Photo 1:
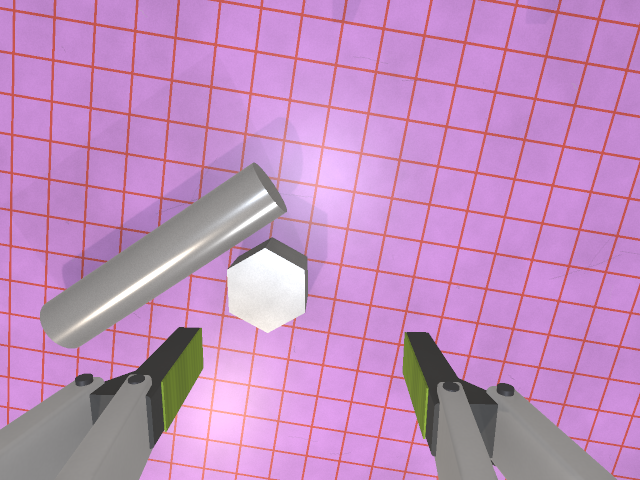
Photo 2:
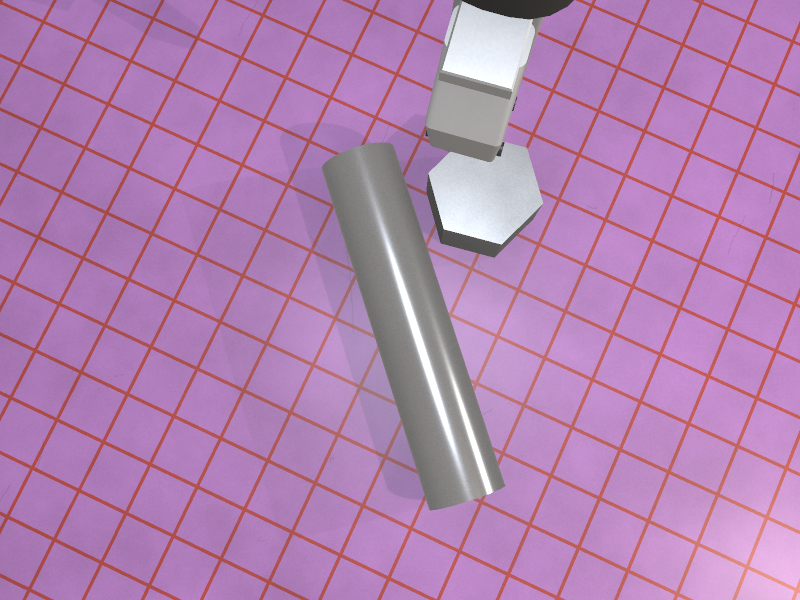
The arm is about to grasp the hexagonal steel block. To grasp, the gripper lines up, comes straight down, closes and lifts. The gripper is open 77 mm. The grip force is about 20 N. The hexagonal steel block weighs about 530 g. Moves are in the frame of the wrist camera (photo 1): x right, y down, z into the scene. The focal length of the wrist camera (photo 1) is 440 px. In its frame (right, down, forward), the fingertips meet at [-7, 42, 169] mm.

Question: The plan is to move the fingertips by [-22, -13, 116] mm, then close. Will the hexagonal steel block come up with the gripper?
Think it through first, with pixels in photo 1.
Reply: Open fingertips: [216, 283] and [334, 285]
Their height above the table: 23 mm
Way in: clear.
The fingers overlap it by 10 mm from their tips.
Width at the pads: 48 mm
Once gripped, the pads press on it head-on.
Weight: about 530 g
Center of mass: [270, 283], 2 mm horizontally from the middle of where it's gripped
The pads can hold that.
Answer: Yes.
